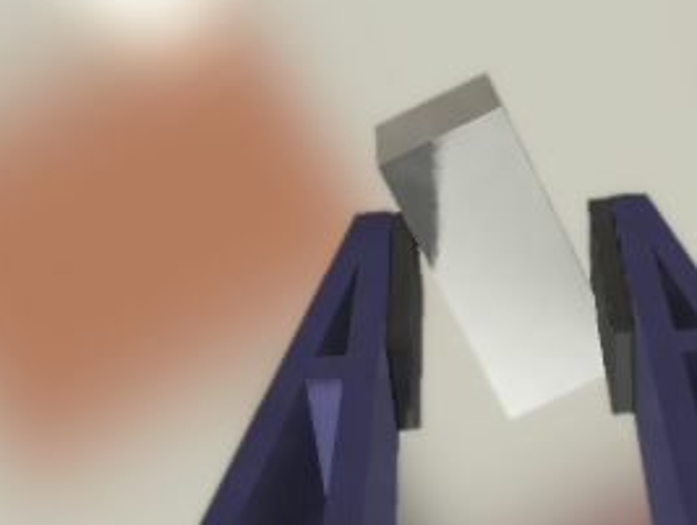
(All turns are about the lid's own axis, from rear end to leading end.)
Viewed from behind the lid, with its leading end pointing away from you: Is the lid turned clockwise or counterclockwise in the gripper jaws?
Counterclockwise
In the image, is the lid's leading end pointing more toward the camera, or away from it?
Away
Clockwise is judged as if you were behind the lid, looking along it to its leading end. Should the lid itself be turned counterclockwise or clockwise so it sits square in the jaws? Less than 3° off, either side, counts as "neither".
Clockwise
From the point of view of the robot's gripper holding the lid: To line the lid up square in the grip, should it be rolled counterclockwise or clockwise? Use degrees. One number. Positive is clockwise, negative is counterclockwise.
+21
